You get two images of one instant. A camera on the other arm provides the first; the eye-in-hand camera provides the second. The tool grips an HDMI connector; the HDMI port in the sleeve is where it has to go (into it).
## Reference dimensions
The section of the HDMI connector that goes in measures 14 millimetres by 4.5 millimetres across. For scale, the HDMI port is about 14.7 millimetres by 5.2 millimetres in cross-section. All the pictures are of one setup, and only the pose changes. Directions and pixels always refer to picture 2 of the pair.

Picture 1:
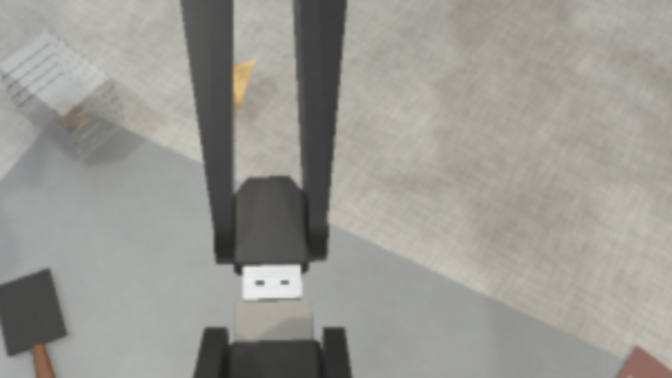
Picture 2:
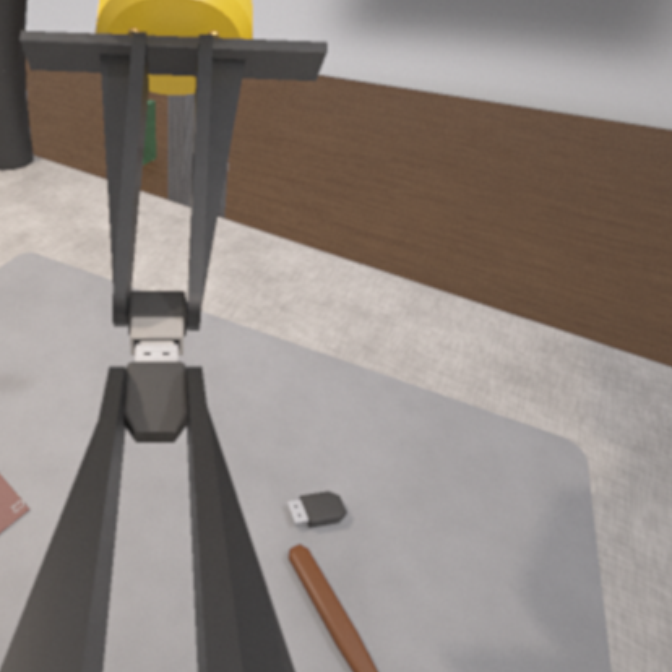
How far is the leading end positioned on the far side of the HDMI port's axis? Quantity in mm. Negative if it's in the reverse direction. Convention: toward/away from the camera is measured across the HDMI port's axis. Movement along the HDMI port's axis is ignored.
0.0
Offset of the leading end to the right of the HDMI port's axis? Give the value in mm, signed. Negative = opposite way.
0.0
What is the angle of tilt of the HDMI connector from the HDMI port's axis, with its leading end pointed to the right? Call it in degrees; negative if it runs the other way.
0
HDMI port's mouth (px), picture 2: (156, 346)
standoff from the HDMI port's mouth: 1.4 mm

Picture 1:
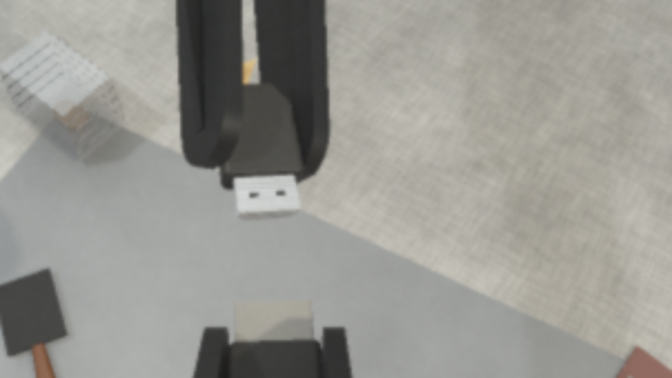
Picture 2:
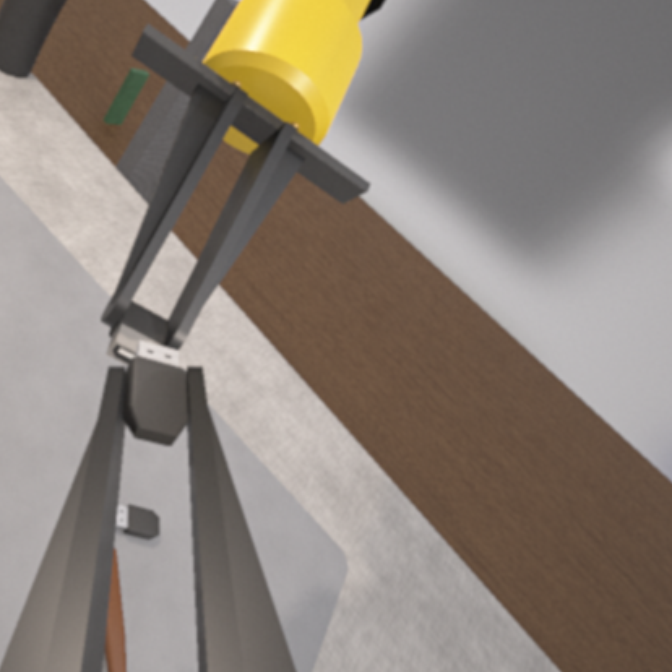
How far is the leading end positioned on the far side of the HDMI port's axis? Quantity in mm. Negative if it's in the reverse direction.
-21.4
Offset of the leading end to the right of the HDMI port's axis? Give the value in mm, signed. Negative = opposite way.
8.2
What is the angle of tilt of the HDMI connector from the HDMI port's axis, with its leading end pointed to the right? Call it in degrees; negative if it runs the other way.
-8
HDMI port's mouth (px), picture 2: (131, 358)
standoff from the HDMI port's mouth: 12.8 mm
